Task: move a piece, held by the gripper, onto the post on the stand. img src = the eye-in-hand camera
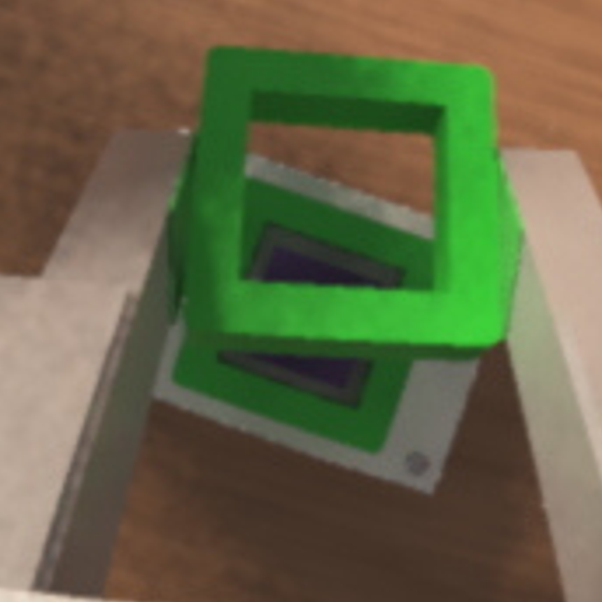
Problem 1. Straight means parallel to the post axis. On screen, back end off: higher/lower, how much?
Higher, 15.4°

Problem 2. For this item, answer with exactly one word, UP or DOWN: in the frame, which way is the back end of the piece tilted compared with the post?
UP

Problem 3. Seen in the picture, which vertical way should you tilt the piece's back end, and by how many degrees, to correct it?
Down, 15.4°

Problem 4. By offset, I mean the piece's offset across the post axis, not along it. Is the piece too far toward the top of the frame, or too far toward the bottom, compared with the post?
Too far toward the top

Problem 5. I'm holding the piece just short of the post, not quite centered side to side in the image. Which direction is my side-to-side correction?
Leftward.

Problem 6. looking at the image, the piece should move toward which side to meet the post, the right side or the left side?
the left side

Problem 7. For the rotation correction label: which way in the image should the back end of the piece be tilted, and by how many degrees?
Left, 5.1°

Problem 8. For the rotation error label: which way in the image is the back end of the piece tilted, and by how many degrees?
Right, 5.1°

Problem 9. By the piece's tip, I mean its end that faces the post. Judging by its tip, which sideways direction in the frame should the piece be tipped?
Right

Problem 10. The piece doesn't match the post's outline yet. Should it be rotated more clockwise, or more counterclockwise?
It should be rotated more clockwise.
